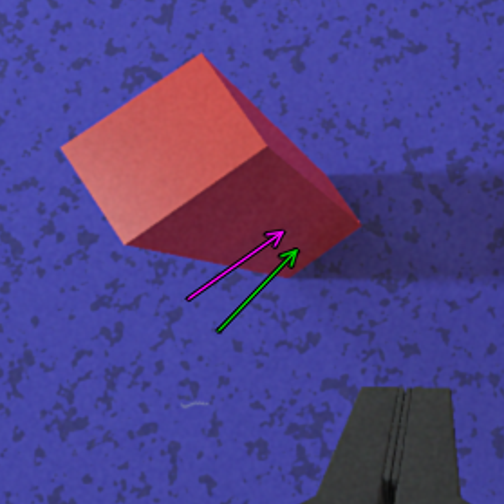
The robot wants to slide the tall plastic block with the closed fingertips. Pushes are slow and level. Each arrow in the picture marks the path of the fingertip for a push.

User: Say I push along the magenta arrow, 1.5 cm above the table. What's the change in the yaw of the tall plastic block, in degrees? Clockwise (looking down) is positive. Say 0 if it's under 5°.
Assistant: 0
